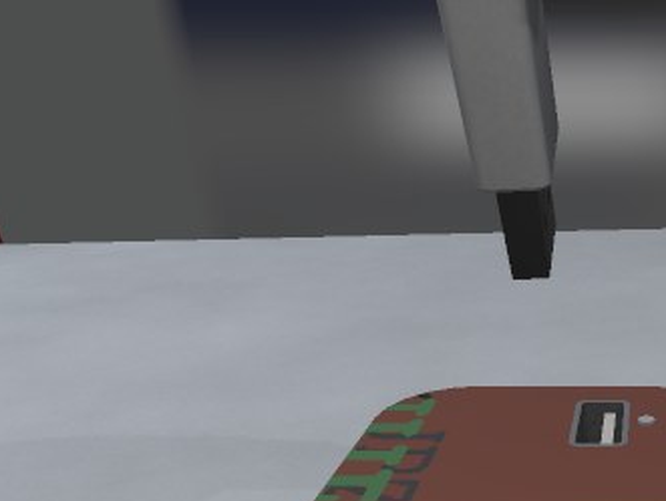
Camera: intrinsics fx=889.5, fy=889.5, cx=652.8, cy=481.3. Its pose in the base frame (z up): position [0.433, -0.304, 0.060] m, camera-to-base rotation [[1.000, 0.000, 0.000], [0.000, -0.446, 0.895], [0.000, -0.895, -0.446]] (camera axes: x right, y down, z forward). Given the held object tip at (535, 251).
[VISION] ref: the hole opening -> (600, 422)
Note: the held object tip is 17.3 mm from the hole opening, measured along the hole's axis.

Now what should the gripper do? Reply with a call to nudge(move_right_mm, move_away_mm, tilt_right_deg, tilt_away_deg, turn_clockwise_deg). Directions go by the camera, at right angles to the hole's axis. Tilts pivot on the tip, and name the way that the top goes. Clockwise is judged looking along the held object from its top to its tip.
nudge(7.0, -13.4, 5, 21, 0)
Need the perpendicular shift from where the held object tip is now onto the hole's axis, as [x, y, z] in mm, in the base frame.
[8.3, -12.6, 0.0]
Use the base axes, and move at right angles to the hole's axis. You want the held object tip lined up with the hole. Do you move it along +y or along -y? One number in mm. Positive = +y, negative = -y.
-13
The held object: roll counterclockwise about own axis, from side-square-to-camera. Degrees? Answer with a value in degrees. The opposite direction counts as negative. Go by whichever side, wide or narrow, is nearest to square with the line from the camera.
-10
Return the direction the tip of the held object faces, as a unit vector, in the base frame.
[0.05, 0.36, -0.93]
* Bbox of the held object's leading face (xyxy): [512, 224, 556, 281]
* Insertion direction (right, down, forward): [0.00, 0.89, 0.45]
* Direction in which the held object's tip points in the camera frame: [0.05, 0.67, 0.74]
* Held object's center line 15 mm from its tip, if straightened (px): (527, 120)
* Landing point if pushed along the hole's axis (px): (543, 385)
